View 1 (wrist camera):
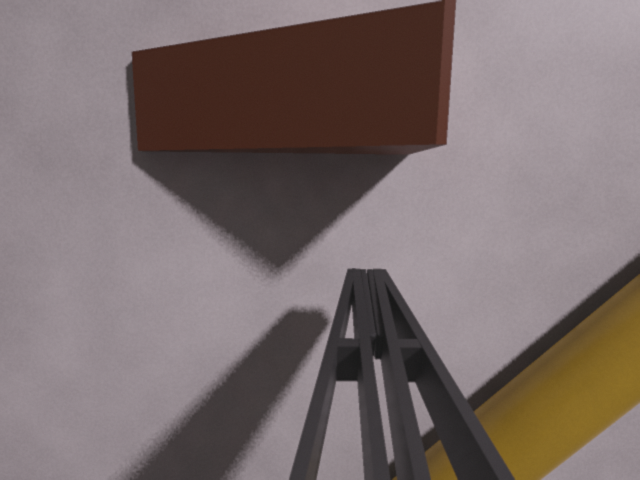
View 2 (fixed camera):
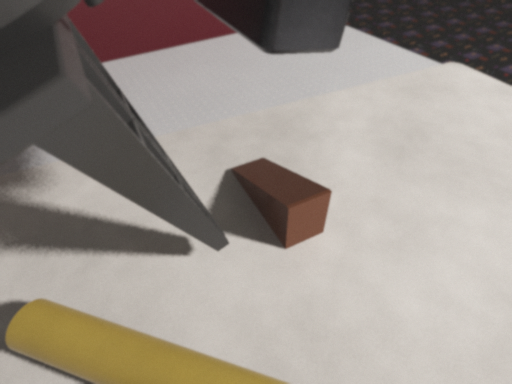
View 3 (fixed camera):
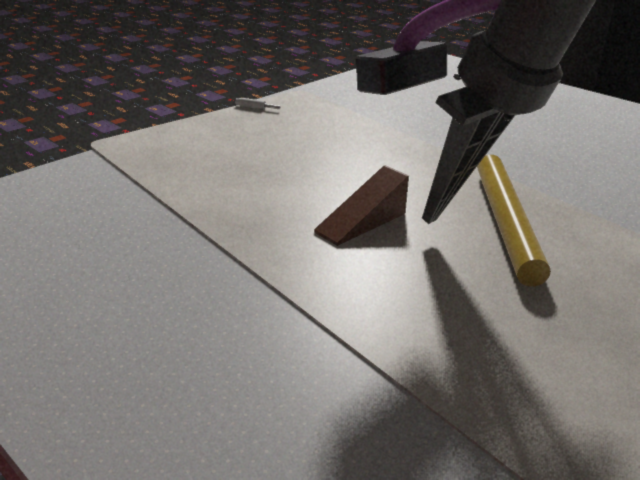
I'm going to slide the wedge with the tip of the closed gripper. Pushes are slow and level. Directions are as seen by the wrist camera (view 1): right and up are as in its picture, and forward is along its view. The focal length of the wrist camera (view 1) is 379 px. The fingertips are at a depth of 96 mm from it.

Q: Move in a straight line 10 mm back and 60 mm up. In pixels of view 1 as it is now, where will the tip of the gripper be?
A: (372, 17)

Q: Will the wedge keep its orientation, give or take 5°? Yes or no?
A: No
